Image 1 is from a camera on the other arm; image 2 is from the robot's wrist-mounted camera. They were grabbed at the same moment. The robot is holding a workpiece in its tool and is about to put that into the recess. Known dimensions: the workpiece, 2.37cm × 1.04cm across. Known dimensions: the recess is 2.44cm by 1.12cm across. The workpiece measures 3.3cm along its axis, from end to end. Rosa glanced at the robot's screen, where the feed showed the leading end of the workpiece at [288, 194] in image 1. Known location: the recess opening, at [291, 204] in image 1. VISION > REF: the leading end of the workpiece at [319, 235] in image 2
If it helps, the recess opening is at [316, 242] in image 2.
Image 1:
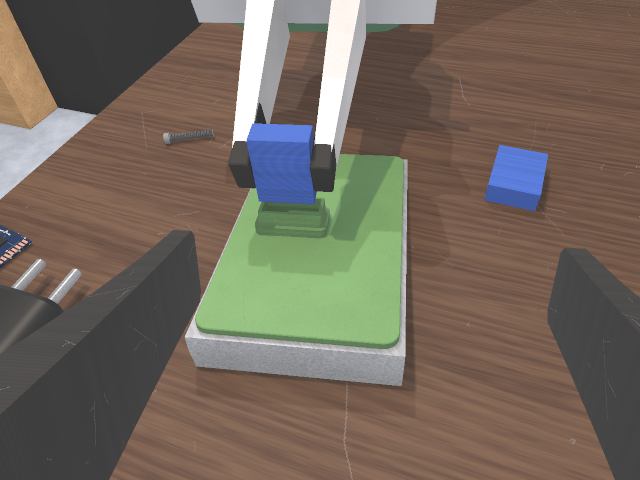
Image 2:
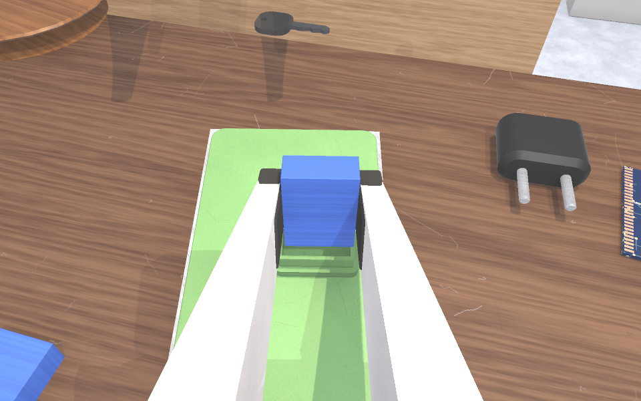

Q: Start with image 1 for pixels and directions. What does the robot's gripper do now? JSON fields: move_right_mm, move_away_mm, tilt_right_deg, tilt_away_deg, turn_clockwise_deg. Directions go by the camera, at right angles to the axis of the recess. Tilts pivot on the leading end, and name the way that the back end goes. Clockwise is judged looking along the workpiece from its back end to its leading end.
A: {"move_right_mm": 1.0, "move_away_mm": -0.3, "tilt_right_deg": 2, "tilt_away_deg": 10, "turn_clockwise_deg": 0}
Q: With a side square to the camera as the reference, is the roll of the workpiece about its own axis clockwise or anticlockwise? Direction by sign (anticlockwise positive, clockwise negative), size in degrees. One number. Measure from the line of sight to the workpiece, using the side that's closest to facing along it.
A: -15
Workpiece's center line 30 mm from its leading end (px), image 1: [280, 137]
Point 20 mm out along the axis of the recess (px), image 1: [288, 164]
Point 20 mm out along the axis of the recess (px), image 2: [316, 212]
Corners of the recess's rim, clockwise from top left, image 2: [283, 228], [349, 229], [350, 256], [281, 255]
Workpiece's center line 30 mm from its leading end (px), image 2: [320, 172]
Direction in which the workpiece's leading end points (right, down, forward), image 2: [-0.01, 0.69, 0.72]
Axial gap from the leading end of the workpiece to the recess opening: 5.1 mm
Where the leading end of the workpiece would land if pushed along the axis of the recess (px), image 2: [319, 242]
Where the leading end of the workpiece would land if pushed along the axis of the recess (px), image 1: [289, 204]
